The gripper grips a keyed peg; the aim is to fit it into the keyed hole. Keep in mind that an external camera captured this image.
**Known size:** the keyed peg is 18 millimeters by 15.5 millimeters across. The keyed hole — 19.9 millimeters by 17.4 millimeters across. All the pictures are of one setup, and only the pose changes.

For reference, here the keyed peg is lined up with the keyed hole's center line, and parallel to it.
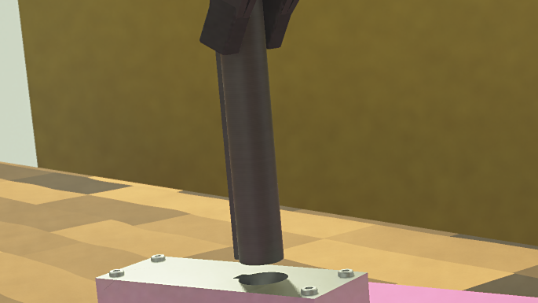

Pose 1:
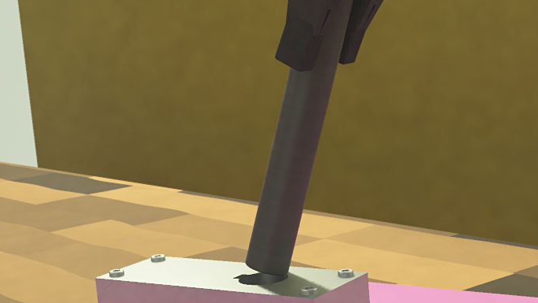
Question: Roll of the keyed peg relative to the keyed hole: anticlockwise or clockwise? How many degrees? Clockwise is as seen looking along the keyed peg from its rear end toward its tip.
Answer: 23° clockwise
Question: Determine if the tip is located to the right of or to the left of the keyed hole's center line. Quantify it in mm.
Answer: 1 mm right
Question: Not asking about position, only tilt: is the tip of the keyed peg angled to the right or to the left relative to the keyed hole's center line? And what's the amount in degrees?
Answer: 18° left
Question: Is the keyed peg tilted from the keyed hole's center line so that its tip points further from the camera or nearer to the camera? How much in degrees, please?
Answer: 3° further
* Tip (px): (266, 267)

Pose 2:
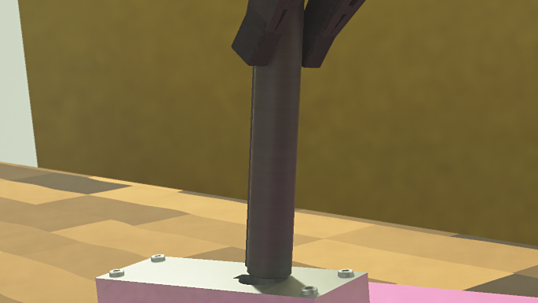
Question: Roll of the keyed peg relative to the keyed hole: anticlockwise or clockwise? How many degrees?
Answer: 12° clockwise
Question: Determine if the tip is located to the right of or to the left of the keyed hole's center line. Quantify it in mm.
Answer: 2 mm right
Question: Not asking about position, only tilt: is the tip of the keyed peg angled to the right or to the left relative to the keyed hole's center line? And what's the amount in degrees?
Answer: 7° left
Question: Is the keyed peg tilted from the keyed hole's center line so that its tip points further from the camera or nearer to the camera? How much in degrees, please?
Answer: 3° further
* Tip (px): (269, 272)
